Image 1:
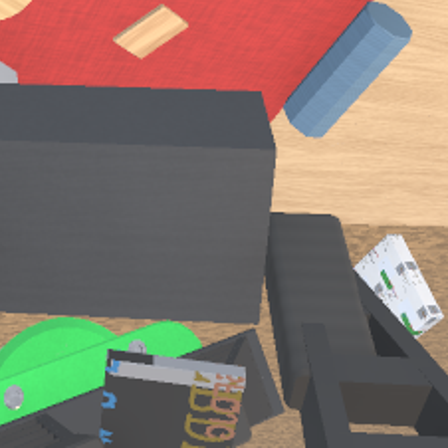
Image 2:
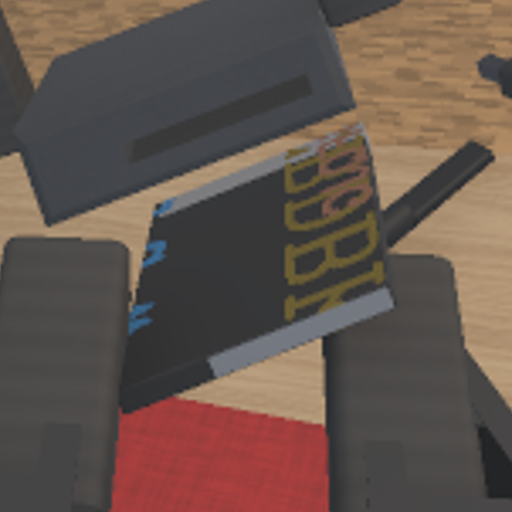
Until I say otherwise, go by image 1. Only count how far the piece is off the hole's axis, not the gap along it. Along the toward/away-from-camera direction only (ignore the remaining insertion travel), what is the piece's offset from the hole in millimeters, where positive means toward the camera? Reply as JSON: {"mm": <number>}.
{"mm": -1.4}
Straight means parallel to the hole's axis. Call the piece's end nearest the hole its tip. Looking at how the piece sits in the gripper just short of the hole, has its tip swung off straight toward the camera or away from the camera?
Its tip has swung 3° toward the camera.
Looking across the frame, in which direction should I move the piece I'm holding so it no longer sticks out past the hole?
To the left.
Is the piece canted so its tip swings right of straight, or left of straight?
Right
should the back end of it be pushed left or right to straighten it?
right
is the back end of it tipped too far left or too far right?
left
